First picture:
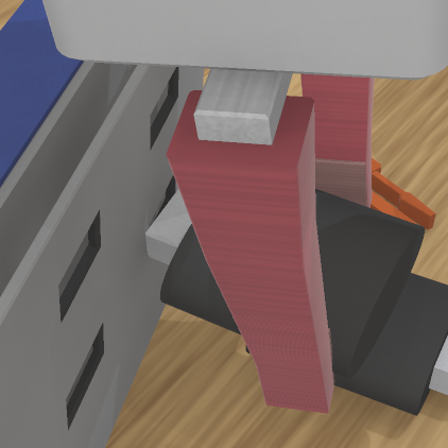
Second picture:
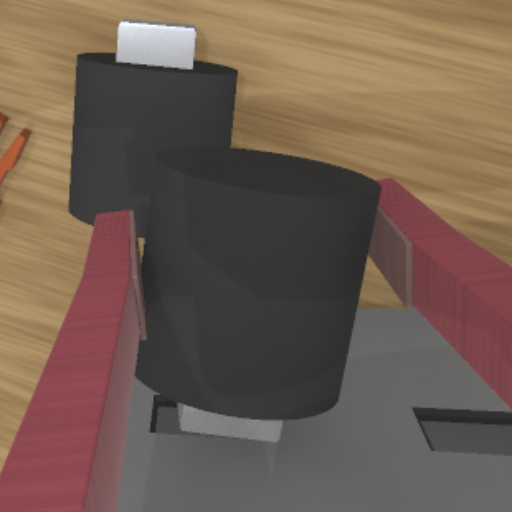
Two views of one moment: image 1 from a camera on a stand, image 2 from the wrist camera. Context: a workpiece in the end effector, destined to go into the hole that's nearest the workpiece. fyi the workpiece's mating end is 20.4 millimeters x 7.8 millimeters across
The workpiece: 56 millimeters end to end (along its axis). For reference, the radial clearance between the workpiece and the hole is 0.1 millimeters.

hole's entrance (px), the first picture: [162, 211]
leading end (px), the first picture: [167, 216]
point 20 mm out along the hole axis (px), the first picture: [242, 227]
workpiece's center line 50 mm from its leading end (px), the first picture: [361, 290]
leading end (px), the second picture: [225, 419]
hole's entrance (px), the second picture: [202, 415]
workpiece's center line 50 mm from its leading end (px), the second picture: [262, 199]
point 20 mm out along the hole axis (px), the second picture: [192, 331]
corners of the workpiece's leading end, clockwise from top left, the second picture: [178, 398], [265, 409], [275, 442], [181, 430]
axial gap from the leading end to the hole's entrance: 2.6 mm
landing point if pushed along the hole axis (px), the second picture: [226, 430]
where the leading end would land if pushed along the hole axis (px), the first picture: [156, 213]

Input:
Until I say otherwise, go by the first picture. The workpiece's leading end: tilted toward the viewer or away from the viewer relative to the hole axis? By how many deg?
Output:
away, 10.5°

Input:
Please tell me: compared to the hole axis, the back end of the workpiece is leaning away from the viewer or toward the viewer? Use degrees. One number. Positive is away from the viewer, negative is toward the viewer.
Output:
-10.5

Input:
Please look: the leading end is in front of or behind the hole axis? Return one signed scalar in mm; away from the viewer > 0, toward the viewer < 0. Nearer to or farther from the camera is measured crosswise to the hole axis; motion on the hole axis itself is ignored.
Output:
-6.1

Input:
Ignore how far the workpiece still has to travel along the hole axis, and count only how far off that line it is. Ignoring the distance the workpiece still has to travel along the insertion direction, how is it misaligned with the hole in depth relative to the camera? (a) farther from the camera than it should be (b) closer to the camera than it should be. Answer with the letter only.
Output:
b

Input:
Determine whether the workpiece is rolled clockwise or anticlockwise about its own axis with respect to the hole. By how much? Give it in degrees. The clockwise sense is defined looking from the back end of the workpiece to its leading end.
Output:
anticlockwise, 9.4°

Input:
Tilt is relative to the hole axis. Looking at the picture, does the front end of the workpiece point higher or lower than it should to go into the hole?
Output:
higher

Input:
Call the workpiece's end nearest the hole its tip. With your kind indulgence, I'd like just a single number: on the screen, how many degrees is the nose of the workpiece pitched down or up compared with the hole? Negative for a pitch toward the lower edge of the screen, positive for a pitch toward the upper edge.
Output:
+8.7°

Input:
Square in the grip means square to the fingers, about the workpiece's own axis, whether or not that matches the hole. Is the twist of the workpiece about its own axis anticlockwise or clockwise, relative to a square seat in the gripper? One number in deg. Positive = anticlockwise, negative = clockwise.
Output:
-0.3

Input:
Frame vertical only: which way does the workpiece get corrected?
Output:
Toward the top

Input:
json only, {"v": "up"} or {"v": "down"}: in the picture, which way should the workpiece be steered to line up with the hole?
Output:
{"v": "up"}

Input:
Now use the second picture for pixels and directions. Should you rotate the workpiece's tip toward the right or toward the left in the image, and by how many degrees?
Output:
Toward the right, 13.5°

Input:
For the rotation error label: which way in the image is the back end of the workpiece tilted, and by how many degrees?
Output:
Right, 13.5°
